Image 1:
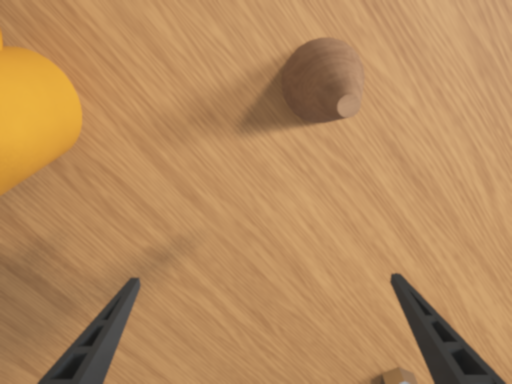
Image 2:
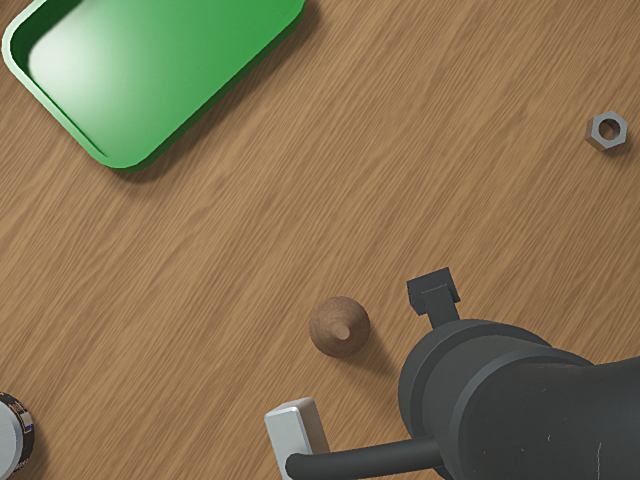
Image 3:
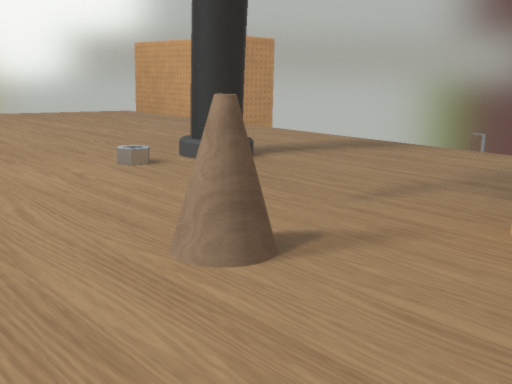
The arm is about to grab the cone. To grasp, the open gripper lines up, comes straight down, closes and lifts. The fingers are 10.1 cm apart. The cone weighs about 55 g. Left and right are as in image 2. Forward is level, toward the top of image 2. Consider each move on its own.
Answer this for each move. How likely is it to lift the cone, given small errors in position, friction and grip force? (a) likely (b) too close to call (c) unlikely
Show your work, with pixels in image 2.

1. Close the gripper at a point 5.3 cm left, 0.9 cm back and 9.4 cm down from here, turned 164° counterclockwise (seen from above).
Open fingertips: [354, 308] and [360, 426]
Their height above the table: 5.4 cm
Way in: clear.
The fingers overlap it by 1.5 cm from their tips.
They only catch its edge, so the first finger pushes it aside.
Answer: c

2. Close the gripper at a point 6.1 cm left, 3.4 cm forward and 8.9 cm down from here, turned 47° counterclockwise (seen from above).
Open fingertips: [295, 293] and [402, 341]
Their height above the table: 5.8 cm
Way in: clear.
The fingers overlap it by 0.6 cm from their tips.
They only catch its edge, so the first finger pushes it aside.
Answer: c

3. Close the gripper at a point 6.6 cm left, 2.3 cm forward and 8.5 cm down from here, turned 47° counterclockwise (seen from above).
Open fingertips: [288, 306] and [396, 355]
Their height above the table: 6.3 cm
Way in: clear.
The fingers overlap it by 2.0 cm from their tips.
Width at the pads: 2.2 cm
Once gripped, the pads press on it about 15° from head-on.
Weight: about 55 g
Center of mass: [340, 328], 0.1 cm horizontally from the middle of where it's gripped
The pads can hold that.
Answer: a

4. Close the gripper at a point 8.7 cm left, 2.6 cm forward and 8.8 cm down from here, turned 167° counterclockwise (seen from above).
Open fingertips: [311, 269] and [324, 386]
Their height above the table: 6.0 cm
Way in: clear.
Between the pads: nothing. They close 0.6 cm to the side of it.
Answer: c

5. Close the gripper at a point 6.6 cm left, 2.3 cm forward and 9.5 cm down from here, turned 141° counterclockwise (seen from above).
Open fingertips: [322, 385] and [361, 275]
Their height above the table: 5.2 cm
Way in: clear.
The fingers overlap it by 3.1 cm from their tips.
Width at the pads: 2.8 cm
Once gripped, the pads press on it about 15° from head-on.
Weight: about 55 g
Center of mass: [340, 328], 0.0 cm horizontally from the middle of where it's gripped
The pads can hold that.
Answer: a

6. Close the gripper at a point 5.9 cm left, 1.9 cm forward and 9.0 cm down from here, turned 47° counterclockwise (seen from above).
Open fingertips: [296, 311] and [403, 359]
Their height above the table: 5.8 cm
Way in: clear.
The fingers overlap it by 2.5 cm from their tips.
Width at the pads: 2.5 cm
Once gripped, the pads press on it about 15° from head-on.
Weight: about 55 g
Center of mass: [340, 328], 0.0 cm horizontally from the middle of where it's gripped
The pads can hold that.
Answer: a
